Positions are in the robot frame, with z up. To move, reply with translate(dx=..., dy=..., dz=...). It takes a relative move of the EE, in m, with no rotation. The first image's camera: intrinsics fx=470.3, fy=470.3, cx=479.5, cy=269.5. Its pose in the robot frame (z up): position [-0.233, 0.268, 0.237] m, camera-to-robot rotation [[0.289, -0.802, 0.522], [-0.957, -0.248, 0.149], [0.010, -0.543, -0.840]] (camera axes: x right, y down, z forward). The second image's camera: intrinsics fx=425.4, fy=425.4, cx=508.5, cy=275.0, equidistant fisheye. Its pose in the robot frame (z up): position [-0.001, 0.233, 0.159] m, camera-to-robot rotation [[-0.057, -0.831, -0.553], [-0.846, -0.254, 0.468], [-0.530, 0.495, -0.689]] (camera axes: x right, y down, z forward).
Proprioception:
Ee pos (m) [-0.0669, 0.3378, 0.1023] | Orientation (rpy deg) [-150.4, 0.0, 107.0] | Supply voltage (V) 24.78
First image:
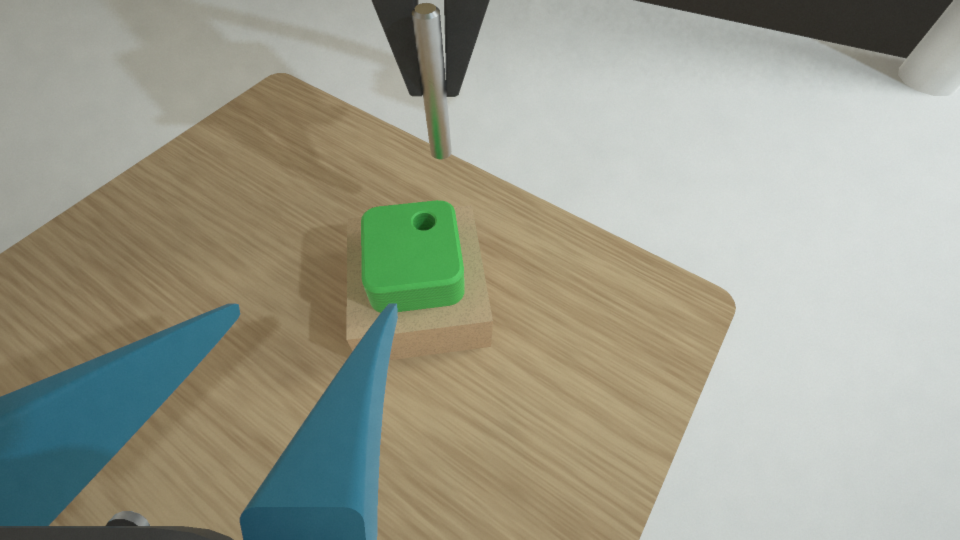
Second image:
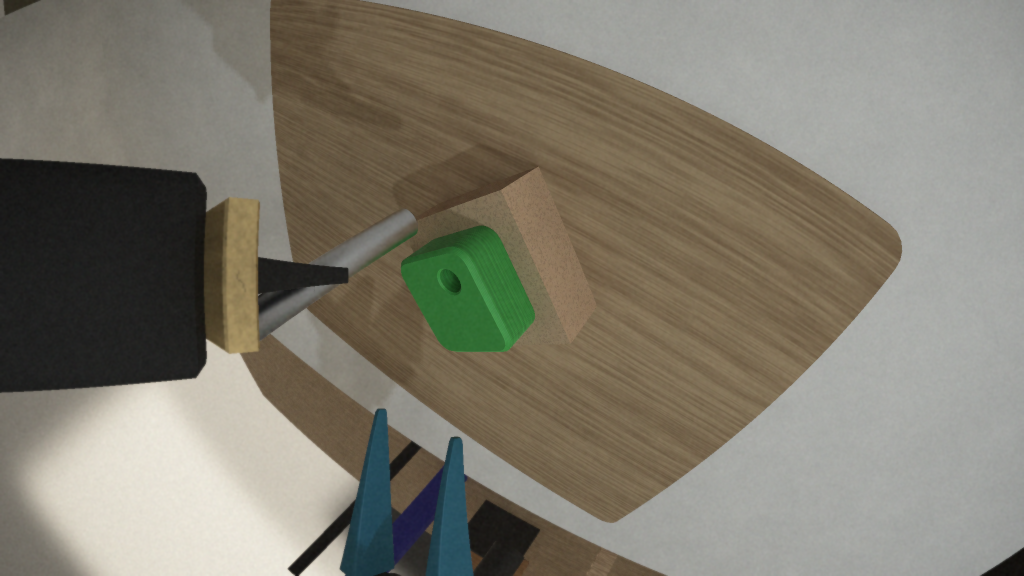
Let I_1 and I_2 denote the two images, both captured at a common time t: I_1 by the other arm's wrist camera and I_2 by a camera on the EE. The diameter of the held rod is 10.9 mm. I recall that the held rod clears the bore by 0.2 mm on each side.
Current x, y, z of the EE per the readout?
[-0.0669, 0.3378, 0.1023]

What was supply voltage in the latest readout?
24.78 V
